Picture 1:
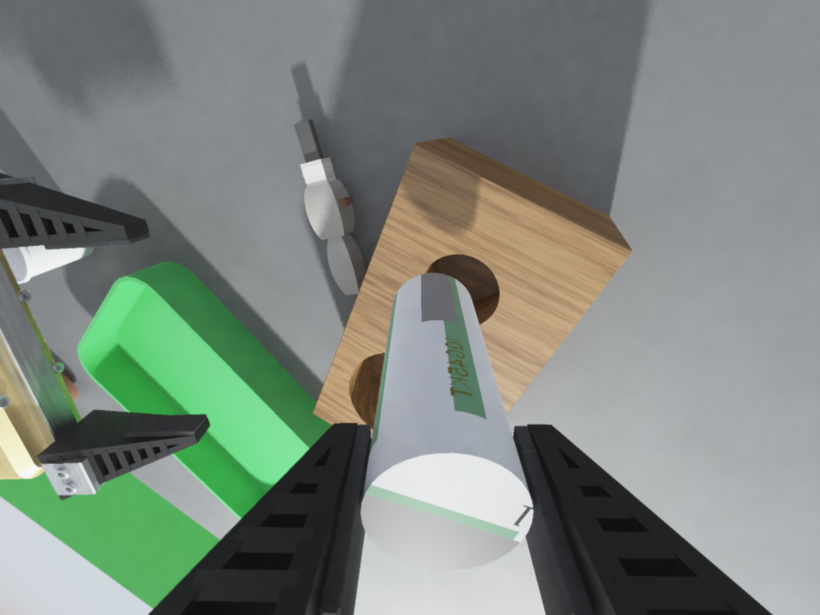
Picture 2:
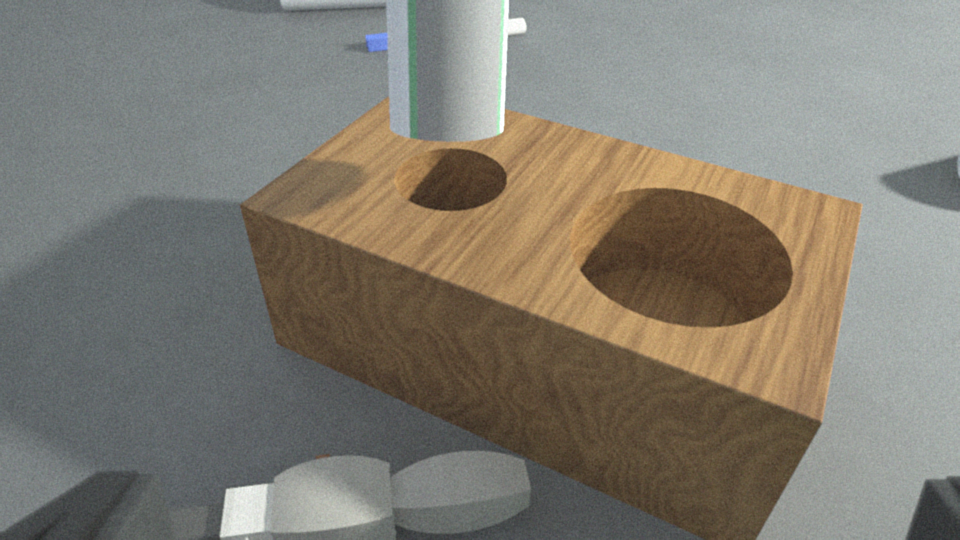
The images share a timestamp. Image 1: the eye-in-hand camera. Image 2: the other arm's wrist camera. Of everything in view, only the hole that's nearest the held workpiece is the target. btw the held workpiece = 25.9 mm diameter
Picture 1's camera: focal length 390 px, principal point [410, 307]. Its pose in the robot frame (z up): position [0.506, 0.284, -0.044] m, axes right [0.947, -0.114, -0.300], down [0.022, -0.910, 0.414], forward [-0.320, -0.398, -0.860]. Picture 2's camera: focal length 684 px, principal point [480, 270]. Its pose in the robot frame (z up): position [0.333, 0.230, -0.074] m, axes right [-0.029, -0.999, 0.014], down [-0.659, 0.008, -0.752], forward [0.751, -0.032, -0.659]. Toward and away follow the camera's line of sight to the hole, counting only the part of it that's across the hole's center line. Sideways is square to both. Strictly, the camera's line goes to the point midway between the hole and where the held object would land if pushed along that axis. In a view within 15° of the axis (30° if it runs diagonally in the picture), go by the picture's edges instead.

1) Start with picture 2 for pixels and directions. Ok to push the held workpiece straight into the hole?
No. Tilt the held workpiece's back end 16.1° nearer to the camera, pivoting on its tip. Shift the held workpiece 5.2 mm further from the camera. Then slide it straight in.
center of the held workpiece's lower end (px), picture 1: [432, 311]
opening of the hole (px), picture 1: [458, 292]
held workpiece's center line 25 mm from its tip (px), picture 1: [435, 351]
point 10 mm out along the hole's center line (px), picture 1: [453, 304]
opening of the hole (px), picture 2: [451, 177]
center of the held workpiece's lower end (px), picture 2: [446, 127]
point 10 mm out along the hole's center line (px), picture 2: [450, 143]
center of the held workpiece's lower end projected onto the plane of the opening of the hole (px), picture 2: [448, 189]
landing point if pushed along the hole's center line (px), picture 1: [444, 290]
